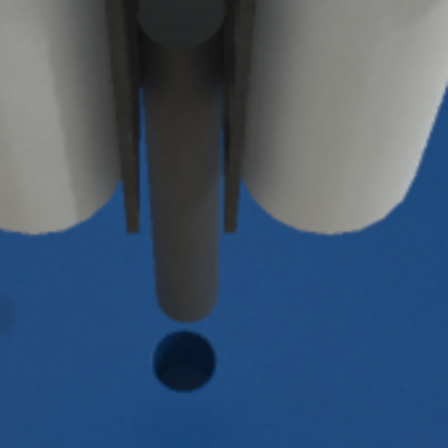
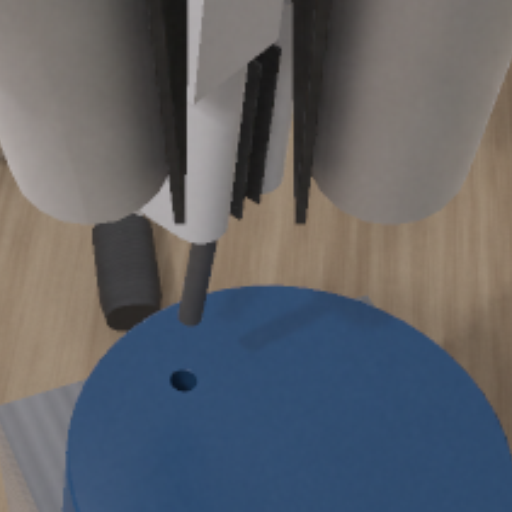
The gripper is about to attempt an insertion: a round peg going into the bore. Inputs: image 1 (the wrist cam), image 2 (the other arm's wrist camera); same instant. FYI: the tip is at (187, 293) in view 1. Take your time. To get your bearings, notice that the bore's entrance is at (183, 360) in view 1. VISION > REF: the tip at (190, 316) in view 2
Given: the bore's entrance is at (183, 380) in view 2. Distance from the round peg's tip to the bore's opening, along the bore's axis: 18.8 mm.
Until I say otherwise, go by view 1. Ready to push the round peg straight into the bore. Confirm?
Yes. It's lined up and straight, so push it straight in.
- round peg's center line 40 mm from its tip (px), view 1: (180, 18)
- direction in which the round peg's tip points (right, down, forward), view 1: [0.01, 0.42, 0.91]
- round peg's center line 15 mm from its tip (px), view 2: (200, 263)
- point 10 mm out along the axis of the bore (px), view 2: (188, 347)
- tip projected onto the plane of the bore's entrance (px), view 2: (180, 379)
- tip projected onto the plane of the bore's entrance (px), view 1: (187, 366)
